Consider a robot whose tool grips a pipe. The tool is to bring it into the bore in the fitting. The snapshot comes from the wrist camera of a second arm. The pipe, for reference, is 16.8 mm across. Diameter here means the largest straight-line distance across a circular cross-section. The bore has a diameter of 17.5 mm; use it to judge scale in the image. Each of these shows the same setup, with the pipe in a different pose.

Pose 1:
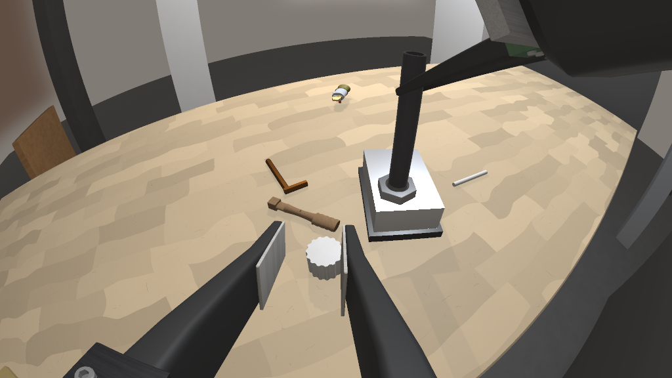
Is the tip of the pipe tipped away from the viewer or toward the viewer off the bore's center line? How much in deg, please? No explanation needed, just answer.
0 degrees
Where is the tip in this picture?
(397, 181)
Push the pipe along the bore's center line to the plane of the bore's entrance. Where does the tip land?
(397, 183)
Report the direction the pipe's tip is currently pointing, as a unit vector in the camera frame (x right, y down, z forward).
[0.01, 0.76, 0.65]

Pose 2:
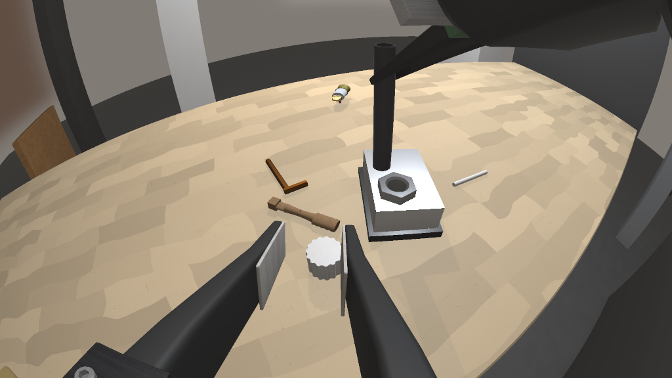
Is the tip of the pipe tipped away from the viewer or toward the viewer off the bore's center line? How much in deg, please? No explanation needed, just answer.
1 degree away
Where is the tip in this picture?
(381, 165)
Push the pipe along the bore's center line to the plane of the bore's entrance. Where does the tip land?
(381, 168)
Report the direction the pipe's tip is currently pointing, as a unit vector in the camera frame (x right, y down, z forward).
[0.06, 0.74, 0.67]

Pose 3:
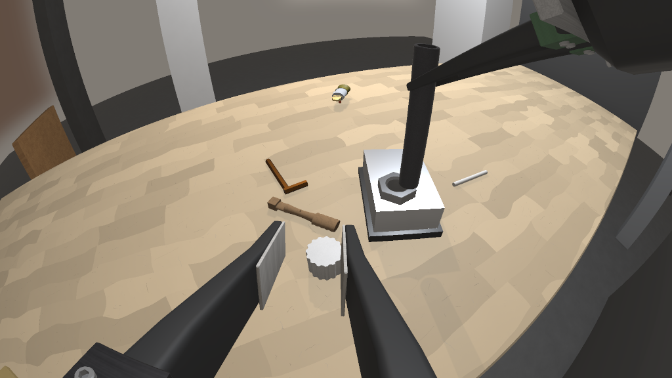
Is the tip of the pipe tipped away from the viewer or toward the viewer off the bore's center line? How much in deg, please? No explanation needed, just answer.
0 degrees
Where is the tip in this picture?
(408, 182)
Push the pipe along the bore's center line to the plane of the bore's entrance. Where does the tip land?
(406, 192)
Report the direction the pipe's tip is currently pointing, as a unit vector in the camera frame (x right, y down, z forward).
[0.03, 0.75, 0.66]

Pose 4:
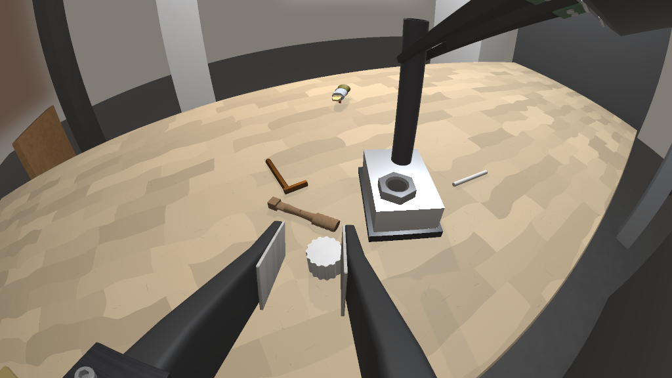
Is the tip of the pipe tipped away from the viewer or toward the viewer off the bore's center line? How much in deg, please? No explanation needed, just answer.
0 degrees
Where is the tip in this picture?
(401, 159)
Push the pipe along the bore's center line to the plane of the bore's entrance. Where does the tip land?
(397, 184)
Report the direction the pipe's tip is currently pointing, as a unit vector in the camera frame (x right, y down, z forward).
[0.02, 0.76, 0.66]

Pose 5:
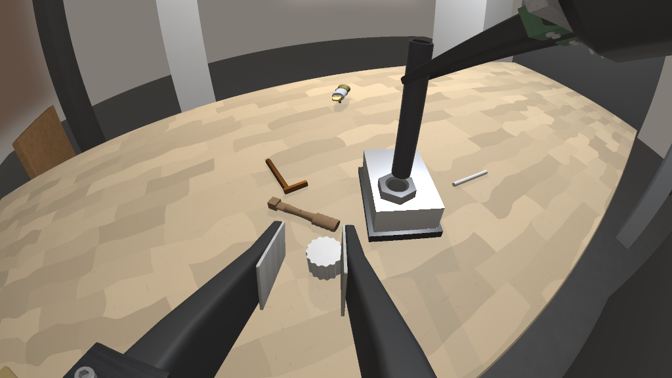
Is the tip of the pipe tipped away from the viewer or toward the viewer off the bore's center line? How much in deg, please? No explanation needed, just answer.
1 degree away
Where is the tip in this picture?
(400, 172)
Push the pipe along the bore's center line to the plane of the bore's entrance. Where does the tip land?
(399, 183)
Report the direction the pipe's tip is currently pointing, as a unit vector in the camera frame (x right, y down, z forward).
[0.00, 0.74, 0.68]

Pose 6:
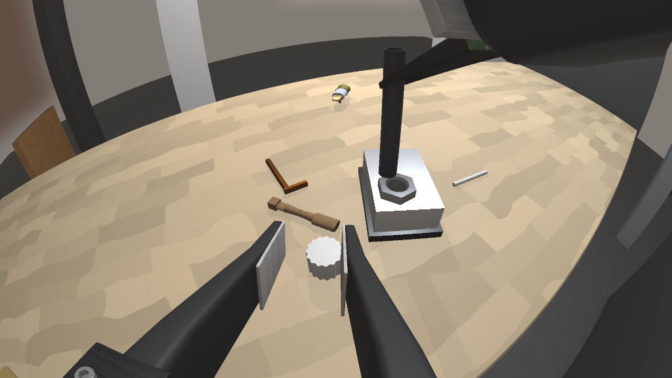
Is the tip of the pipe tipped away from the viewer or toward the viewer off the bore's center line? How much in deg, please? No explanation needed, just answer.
3 degrees toward
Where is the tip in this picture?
(387, 172)
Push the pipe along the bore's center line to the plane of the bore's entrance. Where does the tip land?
(387, 173)
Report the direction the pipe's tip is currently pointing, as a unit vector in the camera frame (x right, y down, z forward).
[0.04, 0.79, 0.62]

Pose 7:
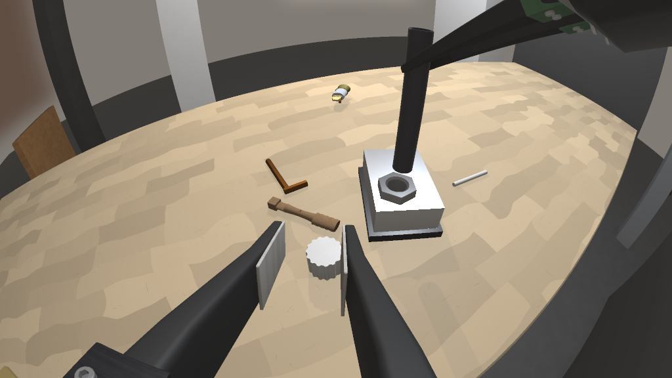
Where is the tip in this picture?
(402, 167)
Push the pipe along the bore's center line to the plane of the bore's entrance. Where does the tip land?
(399, 185)
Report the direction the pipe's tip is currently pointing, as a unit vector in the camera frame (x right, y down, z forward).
[0.01, 0.75, 0.66]
